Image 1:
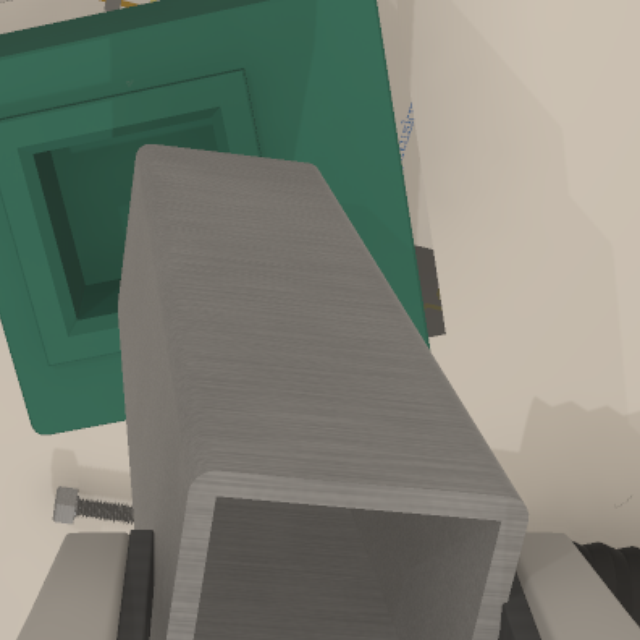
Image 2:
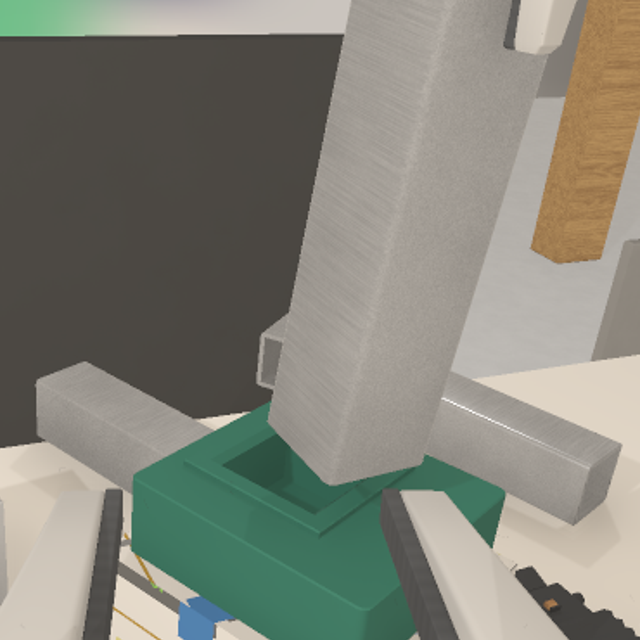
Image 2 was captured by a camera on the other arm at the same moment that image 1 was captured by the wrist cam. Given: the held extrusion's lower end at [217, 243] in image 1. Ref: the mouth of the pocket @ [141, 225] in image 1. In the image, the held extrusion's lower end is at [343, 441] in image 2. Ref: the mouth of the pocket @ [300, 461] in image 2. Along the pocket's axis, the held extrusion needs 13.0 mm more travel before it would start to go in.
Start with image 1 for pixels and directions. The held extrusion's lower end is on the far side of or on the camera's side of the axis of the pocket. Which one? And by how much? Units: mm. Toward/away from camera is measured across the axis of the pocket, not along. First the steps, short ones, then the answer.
Image 1: tip at [217, 243], pocket at [141, 225]
Image 2: tip at [343, 441], pocket at [300, 461]
Let g be the gap along the axis, d the offset away from image 1's camera, and s the offset to the right in image 1
s ≈ 12.9 mm
In image 1 it looks 0.8 mm out along the axis: 0.31 g + 0.95 d - 0.08 s = 0.8
In image 2 it looks 6.5 mm out along the axis: 0.85 g - 0.35 d - 0.4 s = 6.5
Solving: g = 12.8 mm, d = -2.2 mm
Answer: Camera's side, 2.2 mm

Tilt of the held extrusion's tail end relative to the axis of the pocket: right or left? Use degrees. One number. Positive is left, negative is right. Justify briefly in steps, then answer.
Tip at [217, 243]
50 mm back along its center line: [251, 356]
If it were straight, that would be at [218, 365]
The difference has a component of 32.8 px right
At about 7.57 px/mm, that's 32.8 / 7.57 = 4.3 mm
Its tail end leans asin(4.3 / 50) = 5° that way, so its tip points left
Answer: -5

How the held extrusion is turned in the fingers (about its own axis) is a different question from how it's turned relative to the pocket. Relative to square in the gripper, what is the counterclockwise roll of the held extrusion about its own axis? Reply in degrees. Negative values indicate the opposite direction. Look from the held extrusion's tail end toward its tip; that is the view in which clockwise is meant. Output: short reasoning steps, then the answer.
Across its tip, its midline runs from [126, 233] to [306, 253]
Square in the fingers, that would run from [125, 245] to [308, 240]
So it's rolled about 8° clockwise
Answer: -8

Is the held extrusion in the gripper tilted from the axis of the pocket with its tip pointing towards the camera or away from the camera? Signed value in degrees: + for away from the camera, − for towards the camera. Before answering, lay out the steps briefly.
Tip at [217, 243]
50 mm back along its center line: [251, 356]
If it were straight, that would be at [218, 365]
The difference has a component of 10.4 px towards the camera
At about 6.98 px/mm, that's 10.4 / 6.98 = 1.5 mm
Its tail end leans asin(1.5 / 50) = 2° that way, so its tip points away from the camera
Answer: 2

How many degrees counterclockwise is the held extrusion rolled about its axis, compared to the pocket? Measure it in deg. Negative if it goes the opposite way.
-20

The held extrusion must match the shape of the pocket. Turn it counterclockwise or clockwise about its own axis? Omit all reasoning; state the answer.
Counterclockwise

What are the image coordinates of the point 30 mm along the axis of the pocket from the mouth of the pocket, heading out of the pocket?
[132, 286]

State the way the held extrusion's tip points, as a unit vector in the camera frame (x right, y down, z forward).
[-0.09, -0.40, 0.91]

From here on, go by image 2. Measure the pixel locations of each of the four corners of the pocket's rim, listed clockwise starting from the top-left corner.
[220, 459], [290, 420], [380, 462], [313, 508]

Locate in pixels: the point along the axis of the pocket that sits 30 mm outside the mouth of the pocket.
[313, 362]

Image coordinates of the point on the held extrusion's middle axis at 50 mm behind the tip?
[388, 263]

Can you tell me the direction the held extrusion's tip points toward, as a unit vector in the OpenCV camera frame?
[-0.12, 0.83, 0.54]

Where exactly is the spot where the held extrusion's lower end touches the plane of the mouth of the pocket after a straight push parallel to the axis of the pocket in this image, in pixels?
[337, 483]

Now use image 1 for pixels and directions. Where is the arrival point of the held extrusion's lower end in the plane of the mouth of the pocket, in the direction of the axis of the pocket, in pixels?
[217, 219]

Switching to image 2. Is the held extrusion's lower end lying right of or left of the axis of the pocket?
Right

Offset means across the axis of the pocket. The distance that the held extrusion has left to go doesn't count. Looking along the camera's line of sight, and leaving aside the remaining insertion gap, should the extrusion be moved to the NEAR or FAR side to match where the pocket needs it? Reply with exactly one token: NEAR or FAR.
FAR

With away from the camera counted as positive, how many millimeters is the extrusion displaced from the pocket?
-8.1 mm
